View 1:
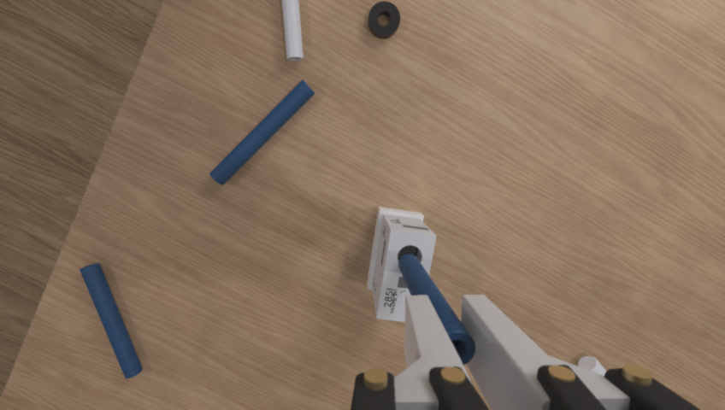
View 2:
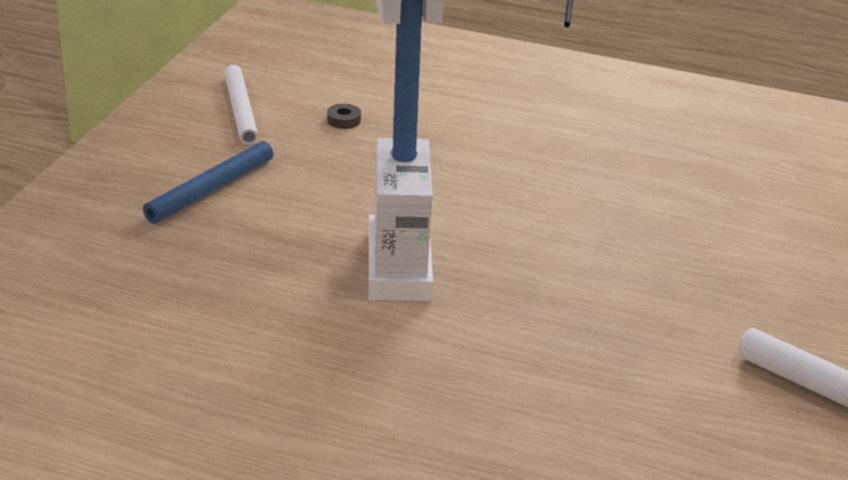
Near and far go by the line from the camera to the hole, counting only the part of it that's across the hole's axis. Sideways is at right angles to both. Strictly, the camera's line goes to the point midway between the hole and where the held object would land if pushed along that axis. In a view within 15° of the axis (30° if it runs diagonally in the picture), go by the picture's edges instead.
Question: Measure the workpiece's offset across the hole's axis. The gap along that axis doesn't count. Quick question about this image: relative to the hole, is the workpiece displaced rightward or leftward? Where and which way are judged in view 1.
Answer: It's displaced leftward.

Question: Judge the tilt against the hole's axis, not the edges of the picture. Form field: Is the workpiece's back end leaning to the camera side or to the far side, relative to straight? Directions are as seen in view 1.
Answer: The back end leans 2° to the camera side.

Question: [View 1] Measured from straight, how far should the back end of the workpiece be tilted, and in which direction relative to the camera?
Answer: 2°, away from the camera

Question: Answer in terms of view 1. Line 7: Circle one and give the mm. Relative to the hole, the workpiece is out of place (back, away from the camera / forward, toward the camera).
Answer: Back, away from the camera, 3 mm

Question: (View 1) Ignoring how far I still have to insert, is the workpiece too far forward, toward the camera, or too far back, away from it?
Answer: It's too far back.
